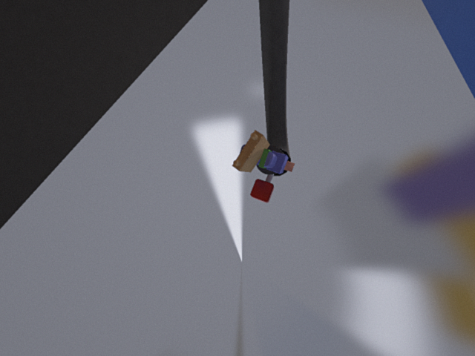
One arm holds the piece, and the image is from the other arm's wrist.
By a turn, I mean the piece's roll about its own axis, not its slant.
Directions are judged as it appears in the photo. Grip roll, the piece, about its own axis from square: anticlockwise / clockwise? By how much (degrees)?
15.5 degrees clockwise
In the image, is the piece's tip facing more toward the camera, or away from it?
Toward
